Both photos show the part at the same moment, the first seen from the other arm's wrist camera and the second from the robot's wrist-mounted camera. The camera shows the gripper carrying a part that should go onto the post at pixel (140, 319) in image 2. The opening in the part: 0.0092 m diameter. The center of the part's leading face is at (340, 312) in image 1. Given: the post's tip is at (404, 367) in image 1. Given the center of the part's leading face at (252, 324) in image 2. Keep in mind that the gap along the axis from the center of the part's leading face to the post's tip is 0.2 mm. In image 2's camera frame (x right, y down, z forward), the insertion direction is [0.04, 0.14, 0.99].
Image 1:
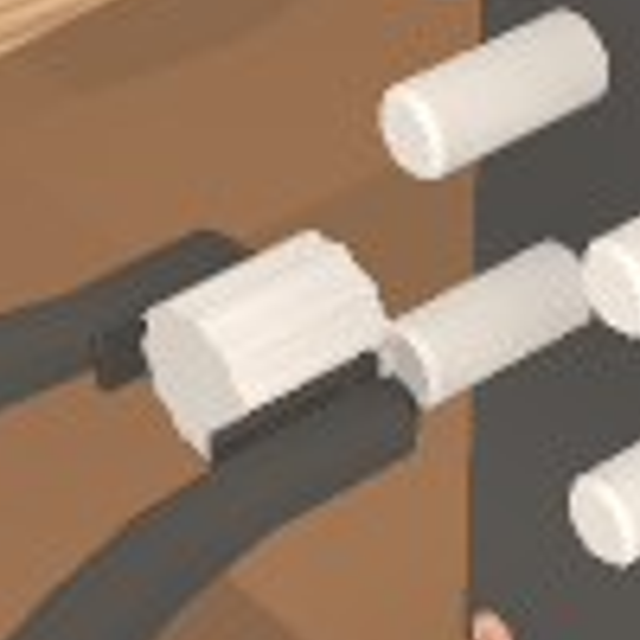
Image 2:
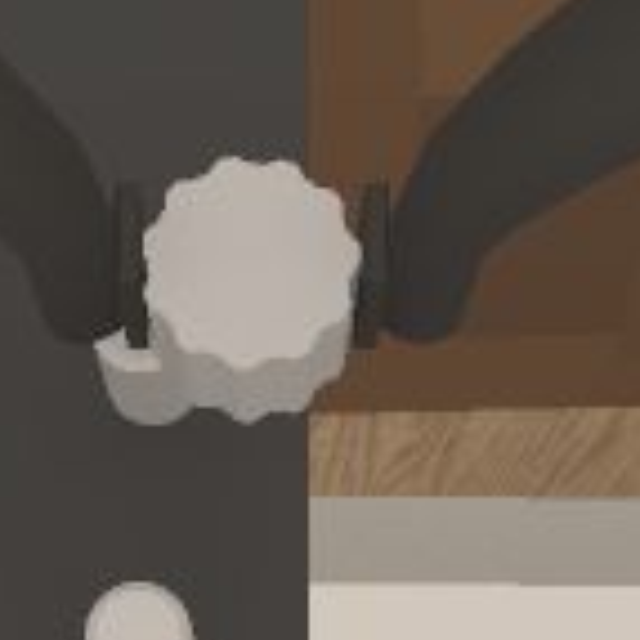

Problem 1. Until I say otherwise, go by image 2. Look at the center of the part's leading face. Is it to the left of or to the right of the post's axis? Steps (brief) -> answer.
Leading end at (252, 324), post at (140, 319)
Gap along the axis ≈ 0.2 mm
Pushed straight on, it lands at (252, 324)
Its miss has a component of 110.3 px to the right
Scale that way ≈ 11.77 px/mm
Offset = 110.3 / 11.77 = 9.4 mm
Final answer: right
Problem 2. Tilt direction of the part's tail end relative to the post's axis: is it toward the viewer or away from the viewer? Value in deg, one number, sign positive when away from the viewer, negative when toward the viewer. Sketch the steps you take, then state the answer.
Leading end at (252, 324)
10 mm back along its center line: (251, 288)
If it were straight, that would be at (251, 288)
The difference has a component of 0.0 px toward the viewer
At about 12.05 px/mm, that's 0.0 / 12.05 = 0.0 mm
Its tail end leans asin(0.0 / 10) = 0° that way
Final answer: 0
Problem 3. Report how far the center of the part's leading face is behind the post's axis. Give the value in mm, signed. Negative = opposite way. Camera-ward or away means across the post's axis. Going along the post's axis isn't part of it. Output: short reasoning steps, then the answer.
Image 2: leading end at (252, 324), post at (140, 319)
Image 1: leading end at (340, 312), post at (404, 367)
Let g be the gap along the axis, d the offset away from image 2's camera, and s the offset to the right in image 2
s ≈ 9.4 mm
In image 2 it looks -2.4 mm out along the axis: 0.29 g + 0.95 d - 0.08 s = -2.4
In image 1 it looks 2.9 mm out along the axis: 0.88 g + 0.31 d + 0.36 s = 2.9
Solving: g = 0.1 mm, d = -1.8 mm
Final answer: -1.8
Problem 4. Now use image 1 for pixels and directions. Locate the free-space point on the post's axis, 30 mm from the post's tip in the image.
(140, 508)
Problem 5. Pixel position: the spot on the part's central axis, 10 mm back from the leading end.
(256, 355)
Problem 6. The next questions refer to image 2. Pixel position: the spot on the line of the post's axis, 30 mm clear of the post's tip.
(114, 198)
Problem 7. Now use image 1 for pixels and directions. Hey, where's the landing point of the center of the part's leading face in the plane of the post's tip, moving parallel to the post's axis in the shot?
(341, 311)
